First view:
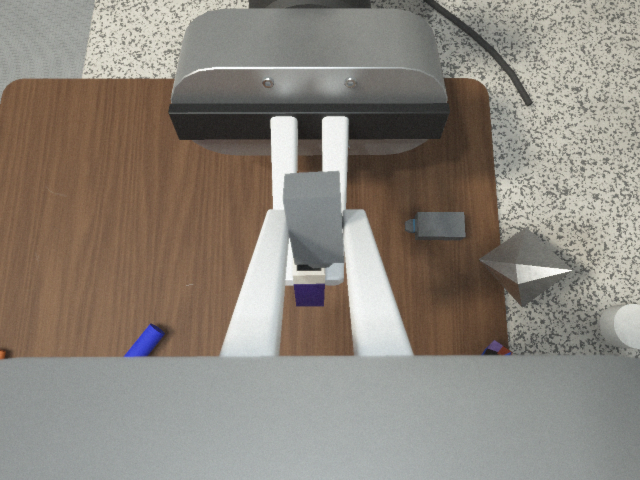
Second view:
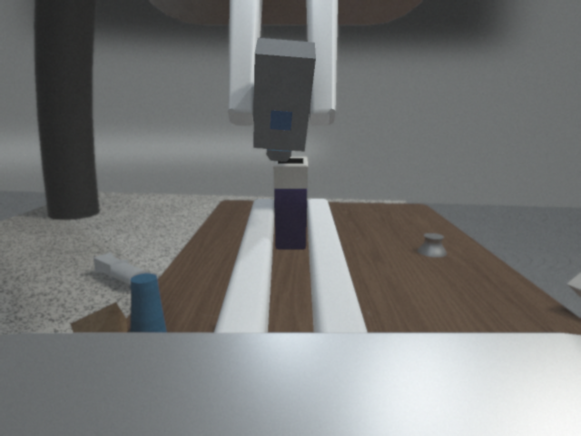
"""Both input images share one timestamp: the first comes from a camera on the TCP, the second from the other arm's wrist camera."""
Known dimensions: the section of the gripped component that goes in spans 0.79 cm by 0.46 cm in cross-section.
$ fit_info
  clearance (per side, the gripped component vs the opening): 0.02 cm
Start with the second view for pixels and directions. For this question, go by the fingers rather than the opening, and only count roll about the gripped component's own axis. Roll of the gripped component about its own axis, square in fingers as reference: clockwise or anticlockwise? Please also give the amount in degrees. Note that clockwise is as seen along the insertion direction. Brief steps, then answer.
Across its tip, its midline runs from [270, 157] to [286, 159]
Square in the fingers, that would run from [270, 158] to [286, 159]
So it's rolled about 1° clockwise
So: clockwise, 1 degree
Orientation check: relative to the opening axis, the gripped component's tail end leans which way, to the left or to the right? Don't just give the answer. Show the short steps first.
Tip at [278, 158]
30 mm back along its center line: [284, 68]
If it were straight, that would be at [276, 59]
The difference has a component of 7.7 px to the right
At about 3.6 px/mm, that's 7.7 / 3.6 = 2.1 mm
Its tail end leans asin(2.1 / 30) = 4° that way, so its tip points to the left
So: right
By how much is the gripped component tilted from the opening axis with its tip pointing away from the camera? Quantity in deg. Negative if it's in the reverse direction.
14
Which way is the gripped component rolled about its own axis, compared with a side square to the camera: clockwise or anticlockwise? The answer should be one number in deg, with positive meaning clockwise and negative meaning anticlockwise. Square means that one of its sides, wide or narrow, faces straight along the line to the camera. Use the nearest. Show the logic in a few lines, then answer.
Across its tip, its midline runs from [270, 157] to [286, 159]
Square to the camera, that would run from [270, 157] to [286, 159]
So it's rolled about 0°
So: 0
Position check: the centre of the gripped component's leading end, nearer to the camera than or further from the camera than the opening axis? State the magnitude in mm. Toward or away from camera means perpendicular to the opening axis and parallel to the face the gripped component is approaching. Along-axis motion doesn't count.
further, 0.5 mm
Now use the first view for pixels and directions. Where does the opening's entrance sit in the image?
[308, 264]
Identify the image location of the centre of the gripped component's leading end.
[320, 264]
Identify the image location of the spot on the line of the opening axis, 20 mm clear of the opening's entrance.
[307, 236]
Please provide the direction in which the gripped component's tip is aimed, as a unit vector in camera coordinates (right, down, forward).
[0.07, 0.65, 0.75]
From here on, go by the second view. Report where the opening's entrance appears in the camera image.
[290, 160]
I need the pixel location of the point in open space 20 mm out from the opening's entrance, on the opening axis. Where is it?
[290, 98]
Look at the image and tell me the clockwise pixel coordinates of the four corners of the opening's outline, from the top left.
[278, 157], [303, 157], [303, 164], [277, 164]
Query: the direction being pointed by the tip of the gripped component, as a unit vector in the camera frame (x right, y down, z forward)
[-0.08, 0.71, 0.70]
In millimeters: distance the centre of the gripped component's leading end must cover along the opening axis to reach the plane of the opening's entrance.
0.6 mm
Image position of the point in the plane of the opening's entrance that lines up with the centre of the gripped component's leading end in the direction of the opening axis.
[278, 160]
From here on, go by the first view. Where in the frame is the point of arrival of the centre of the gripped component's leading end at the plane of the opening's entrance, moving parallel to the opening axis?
[320, 265]
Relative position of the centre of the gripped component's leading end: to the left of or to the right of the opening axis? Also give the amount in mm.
right, 4.0 mm
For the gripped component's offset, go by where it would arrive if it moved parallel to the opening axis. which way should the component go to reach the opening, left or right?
left
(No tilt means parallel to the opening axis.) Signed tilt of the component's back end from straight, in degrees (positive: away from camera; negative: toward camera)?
+14°
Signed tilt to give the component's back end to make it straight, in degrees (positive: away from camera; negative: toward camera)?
-14°
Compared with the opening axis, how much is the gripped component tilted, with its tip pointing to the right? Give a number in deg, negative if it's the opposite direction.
4
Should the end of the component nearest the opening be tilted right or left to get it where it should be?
left
